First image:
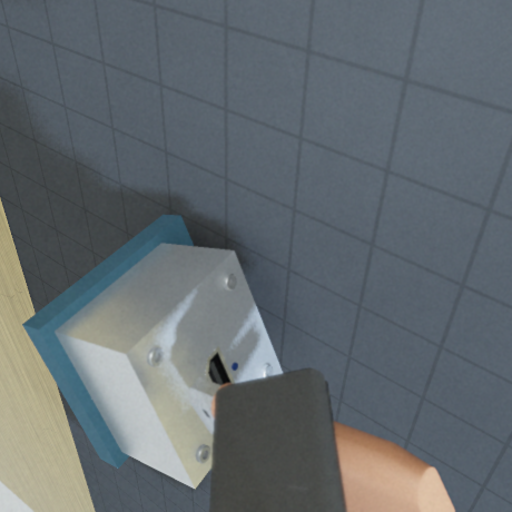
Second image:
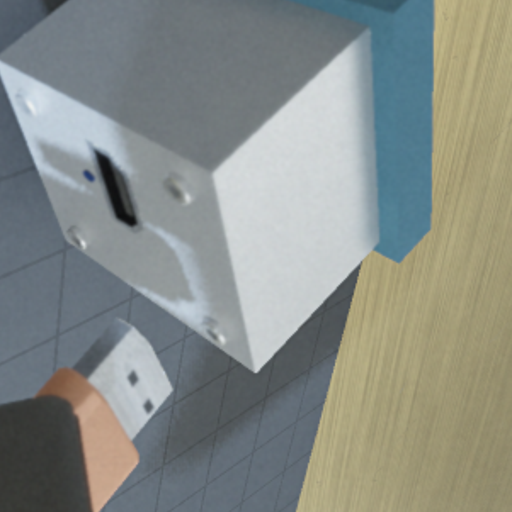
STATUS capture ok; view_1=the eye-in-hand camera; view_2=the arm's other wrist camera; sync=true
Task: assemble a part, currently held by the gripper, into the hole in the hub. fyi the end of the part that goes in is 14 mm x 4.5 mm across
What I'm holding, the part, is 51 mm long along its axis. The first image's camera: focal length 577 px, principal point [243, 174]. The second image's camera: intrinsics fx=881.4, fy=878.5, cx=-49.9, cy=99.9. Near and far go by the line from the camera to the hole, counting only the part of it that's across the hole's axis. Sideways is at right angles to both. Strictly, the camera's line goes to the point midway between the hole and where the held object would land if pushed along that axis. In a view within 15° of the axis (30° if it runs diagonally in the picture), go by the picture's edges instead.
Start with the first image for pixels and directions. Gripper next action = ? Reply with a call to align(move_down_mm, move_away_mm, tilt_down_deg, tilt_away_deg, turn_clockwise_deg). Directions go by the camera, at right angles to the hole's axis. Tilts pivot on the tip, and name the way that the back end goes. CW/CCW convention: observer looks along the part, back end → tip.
align(-6.4, 16.3, -2, 4, 6)
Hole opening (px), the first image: [221, 381]
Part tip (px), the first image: [206, 408]
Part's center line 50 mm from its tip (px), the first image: [432, 506]
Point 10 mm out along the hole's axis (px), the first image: [252, 391]
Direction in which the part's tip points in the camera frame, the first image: [-0.69, 0.01, 0.72]
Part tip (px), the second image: [148, 357]
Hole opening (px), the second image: [117, 191]
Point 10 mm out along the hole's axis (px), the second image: [64, 239]
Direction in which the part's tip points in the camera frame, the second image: [0.69, -0.64, 0.33]
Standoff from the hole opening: 12.5 mm
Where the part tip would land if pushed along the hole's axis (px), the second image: [214, 291]
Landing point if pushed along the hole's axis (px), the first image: [166, 393]
